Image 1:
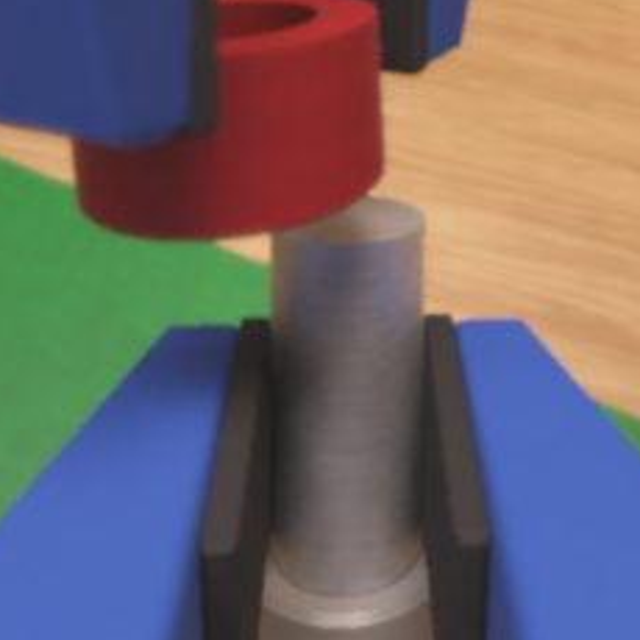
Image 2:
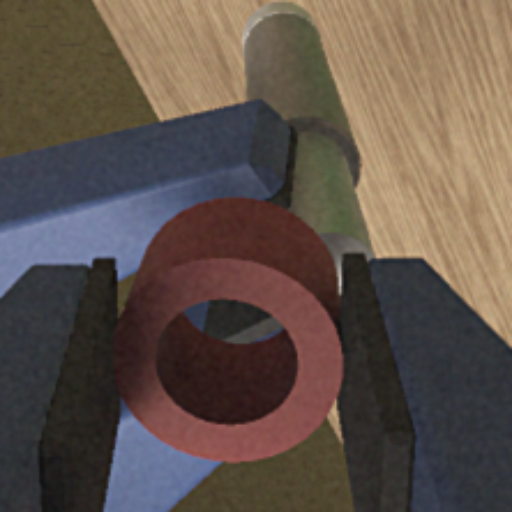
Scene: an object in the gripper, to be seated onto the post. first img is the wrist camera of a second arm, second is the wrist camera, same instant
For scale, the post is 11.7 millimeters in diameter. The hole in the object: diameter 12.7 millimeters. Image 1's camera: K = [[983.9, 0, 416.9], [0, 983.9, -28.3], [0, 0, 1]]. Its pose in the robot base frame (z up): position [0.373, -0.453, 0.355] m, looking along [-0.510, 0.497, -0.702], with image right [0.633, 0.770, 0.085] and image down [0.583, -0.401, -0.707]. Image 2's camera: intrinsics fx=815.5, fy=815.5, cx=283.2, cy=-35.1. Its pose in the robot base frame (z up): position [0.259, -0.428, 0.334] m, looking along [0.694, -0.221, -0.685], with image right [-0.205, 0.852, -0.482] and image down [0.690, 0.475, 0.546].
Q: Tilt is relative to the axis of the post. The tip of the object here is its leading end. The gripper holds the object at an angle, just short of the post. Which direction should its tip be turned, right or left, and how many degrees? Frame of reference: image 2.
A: Left, 6 degrees
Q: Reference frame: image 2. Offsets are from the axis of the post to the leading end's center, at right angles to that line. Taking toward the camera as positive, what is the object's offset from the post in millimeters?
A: 3.7 mm
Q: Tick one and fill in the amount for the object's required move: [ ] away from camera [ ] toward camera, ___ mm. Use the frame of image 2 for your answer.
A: Away from camera, 3.7 mm
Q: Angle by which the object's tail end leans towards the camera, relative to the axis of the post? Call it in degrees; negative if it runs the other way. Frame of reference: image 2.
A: 1
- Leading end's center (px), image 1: [235, 179]
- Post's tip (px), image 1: [347, 217]
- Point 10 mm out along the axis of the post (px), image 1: [348, 86]
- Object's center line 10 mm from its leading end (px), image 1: [223, 35]
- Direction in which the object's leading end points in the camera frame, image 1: [0.05, 0.99, 0.16]
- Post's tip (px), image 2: [327, 281]
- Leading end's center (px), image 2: [238, 288]
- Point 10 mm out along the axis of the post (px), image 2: [338, 342]
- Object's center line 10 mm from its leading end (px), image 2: [227, 355]
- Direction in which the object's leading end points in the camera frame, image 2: [0.04, -0.21, 0.98]
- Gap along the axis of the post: 4.9 mm
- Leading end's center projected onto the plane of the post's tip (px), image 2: [238, 260]
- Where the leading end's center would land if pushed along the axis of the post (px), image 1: [236, 249]
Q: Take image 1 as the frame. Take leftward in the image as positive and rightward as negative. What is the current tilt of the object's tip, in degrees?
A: -4°
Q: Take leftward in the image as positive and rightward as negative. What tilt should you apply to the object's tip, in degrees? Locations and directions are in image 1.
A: 4°
